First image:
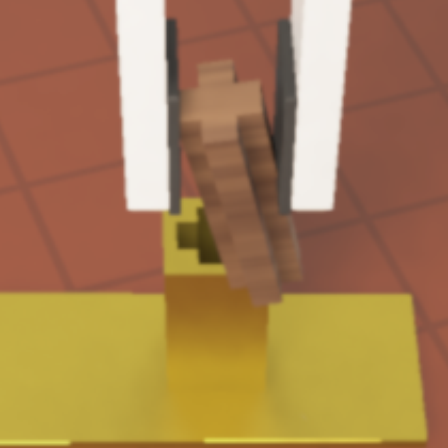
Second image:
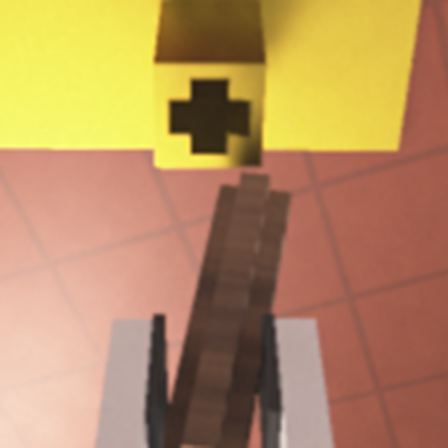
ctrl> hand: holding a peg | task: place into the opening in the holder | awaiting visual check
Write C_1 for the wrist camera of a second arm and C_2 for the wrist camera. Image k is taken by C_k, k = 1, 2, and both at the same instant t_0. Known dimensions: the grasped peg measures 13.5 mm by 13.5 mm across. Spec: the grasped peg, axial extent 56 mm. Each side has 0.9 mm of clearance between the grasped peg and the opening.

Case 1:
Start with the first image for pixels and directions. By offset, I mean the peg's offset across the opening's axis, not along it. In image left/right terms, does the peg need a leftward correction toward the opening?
Yes

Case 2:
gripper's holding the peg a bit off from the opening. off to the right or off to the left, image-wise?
to the right
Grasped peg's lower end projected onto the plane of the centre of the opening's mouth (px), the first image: [265, 289]
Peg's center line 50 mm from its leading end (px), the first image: [224, 124]
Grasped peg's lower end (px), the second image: [255, 197]
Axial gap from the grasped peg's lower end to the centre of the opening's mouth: 5 mm
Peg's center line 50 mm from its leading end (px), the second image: [207, 430]

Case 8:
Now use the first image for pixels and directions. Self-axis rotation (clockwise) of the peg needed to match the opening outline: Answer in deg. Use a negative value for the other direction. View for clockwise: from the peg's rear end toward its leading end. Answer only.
+1

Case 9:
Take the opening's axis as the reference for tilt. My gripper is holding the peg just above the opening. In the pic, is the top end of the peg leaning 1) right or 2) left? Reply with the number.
2
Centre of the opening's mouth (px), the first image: [216, 235]
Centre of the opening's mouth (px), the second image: [209, 117]
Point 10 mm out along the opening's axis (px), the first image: [216, 195]
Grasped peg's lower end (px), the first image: [265, 271]
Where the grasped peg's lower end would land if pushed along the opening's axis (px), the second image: [254, 185]

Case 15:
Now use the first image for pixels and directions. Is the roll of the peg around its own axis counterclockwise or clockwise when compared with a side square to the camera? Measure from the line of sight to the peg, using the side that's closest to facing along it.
Clockwise

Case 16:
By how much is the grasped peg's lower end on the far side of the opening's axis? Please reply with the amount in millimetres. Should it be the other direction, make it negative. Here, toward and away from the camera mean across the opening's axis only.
-14

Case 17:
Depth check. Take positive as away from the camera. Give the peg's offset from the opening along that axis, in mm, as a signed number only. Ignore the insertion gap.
-14

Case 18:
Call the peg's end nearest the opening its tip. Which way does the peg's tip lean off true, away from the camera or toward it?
Away

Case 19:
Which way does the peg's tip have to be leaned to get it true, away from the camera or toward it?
Toward

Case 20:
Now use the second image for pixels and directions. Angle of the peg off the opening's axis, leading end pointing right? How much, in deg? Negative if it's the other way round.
+11

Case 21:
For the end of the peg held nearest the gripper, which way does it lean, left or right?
left

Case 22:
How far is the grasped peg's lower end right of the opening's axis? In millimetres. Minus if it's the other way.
+8
